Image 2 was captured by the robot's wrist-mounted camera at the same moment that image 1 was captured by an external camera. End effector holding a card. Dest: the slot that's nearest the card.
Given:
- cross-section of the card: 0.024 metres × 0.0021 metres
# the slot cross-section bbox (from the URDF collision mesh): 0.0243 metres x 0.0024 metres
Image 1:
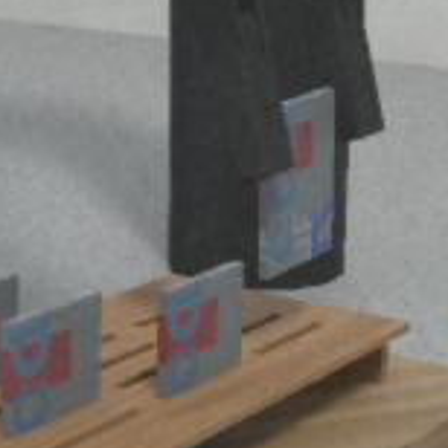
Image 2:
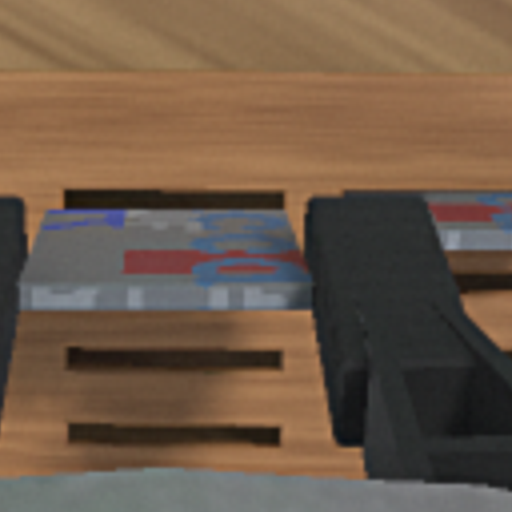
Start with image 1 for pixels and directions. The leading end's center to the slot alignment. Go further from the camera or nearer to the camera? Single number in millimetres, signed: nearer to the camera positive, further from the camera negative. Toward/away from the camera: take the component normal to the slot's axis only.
0
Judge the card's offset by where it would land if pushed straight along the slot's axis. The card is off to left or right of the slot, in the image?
Right
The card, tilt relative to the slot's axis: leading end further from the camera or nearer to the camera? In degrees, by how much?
further, 2 deg
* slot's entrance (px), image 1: (287, 337)
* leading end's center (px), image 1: (296, 263)
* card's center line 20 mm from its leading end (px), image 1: (297, 161)
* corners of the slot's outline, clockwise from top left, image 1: (249, 351), (313, 321), (324, 323), (260, 354)
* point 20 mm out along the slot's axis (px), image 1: (291, 237)
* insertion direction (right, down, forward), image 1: [0.00, 0.97, 0.24]
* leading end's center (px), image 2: (165, 219)
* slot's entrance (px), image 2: (172, 202)
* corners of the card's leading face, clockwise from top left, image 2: (46, 208), (285, 208), (284, 229), (46, 229)
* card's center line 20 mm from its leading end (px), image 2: (165, 264)
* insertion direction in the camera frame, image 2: [0.05, -0.13, 0.99]
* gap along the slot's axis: 15 mm
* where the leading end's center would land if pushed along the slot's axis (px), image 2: (172, 191)
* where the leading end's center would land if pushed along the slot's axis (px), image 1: (293, 338)
